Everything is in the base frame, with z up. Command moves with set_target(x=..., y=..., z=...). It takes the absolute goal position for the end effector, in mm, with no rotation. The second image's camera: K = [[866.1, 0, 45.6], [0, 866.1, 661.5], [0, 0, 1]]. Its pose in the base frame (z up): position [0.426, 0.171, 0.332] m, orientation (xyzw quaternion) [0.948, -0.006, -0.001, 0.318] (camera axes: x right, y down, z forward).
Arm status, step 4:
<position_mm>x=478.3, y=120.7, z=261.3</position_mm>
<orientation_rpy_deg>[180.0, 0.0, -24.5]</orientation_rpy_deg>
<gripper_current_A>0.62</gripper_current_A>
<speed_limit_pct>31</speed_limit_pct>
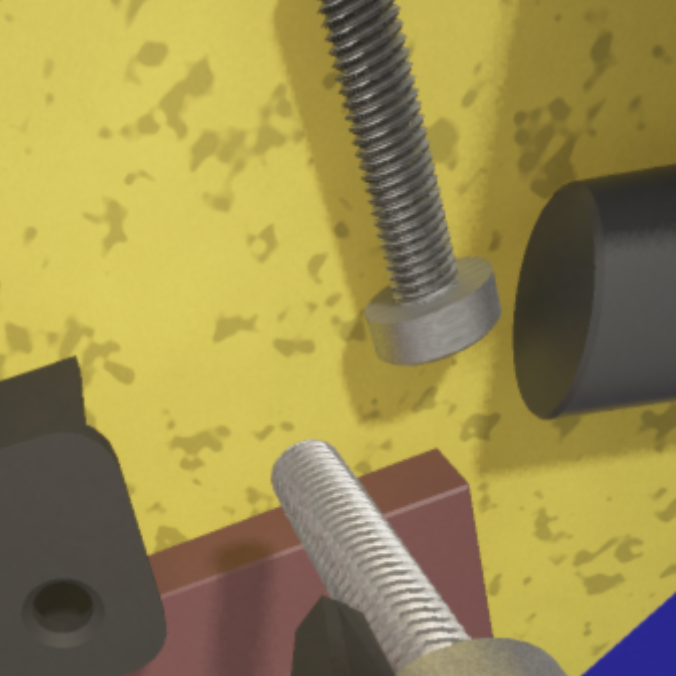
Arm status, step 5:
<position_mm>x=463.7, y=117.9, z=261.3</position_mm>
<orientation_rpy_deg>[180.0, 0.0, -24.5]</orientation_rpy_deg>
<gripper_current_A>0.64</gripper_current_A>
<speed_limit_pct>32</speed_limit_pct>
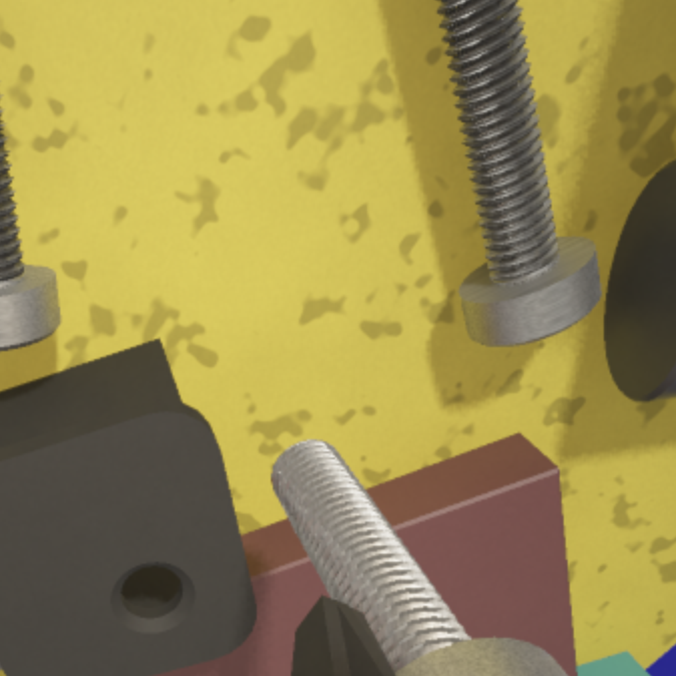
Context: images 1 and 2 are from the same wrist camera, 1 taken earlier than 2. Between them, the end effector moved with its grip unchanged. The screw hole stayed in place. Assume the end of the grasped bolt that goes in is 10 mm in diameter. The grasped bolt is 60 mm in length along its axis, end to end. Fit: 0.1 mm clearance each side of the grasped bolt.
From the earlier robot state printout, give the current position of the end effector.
x=463.7, y=117.9, z=261.3

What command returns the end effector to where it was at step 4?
set_target(x=478.3, y=120.7, z=261.3)

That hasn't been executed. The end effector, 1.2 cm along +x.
set_target(x=475.7, y=117.9, z=261.3)
